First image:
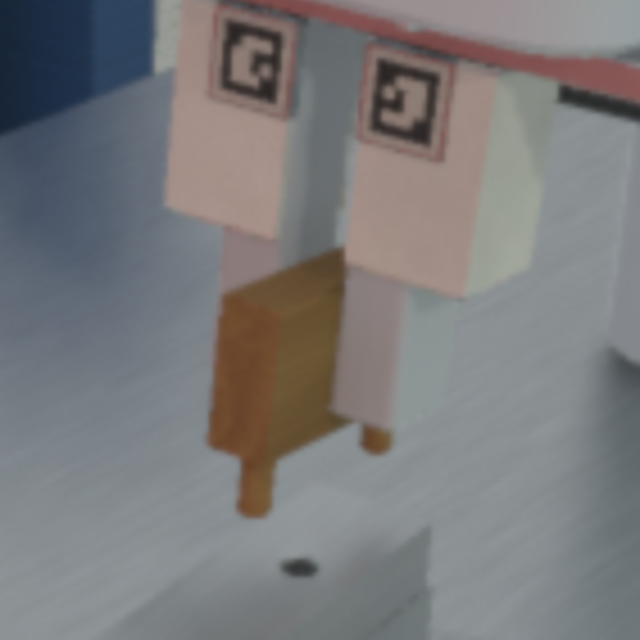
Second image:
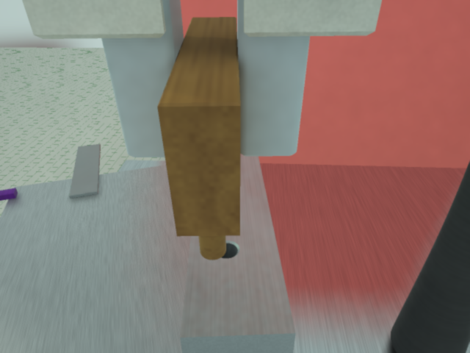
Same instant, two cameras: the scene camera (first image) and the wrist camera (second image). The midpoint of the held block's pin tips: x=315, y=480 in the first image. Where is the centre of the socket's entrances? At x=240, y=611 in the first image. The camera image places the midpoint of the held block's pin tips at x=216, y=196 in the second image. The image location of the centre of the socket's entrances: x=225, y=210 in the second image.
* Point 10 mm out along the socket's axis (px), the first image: x=242, y=565
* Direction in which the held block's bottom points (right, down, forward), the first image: [-0.07, 0.84, 0.54]
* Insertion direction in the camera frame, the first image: [0.00, 0.80, 0.61]
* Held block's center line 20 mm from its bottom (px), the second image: x=213, y=135
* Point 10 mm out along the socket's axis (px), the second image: x=224, y=187
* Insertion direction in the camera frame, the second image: [0.01, 0.86, 0.51]
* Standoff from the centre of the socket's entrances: 1.98 cm
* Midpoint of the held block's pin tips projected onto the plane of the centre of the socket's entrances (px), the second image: x=218, y=248
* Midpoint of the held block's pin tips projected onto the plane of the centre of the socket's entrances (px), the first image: x=310, y=571
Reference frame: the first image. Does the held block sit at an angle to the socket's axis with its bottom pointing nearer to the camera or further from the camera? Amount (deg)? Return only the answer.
5.1 degrees nearer
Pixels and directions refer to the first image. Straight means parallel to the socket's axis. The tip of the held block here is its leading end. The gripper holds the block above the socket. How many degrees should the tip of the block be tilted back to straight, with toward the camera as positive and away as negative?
-5.1°
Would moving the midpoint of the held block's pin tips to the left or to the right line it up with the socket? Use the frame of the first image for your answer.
Left
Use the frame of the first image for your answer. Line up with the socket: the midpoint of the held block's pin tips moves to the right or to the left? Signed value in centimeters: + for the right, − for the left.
-1.28
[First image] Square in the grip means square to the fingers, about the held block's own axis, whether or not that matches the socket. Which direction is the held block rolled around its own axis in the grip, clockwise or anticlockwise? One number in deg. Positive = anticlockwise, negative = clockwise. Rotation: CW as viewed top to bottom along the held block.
0.0
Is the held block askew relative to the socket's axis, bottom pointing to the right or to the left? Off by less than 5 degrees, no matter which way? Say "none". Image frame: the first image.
none
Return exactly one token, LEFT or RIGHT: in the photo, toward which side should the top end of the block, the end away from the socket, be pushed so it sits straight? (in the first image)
LEFT
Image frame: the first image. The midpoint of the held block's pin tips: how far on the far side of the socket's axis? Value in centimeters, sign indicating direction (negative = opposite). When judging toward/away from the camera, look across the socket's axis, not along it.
1.57
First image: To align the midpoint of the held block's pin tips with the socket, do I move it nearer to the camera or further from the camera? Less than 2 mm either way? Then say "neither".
Nearer
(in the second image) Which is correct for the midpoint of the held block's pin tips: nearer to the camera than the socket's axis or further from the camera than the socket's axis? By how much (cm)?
2.01 cm nearer
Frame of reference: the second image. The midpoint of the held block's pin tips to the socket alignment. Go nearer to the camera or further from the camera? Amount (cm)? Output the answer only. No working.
2.01 cm further
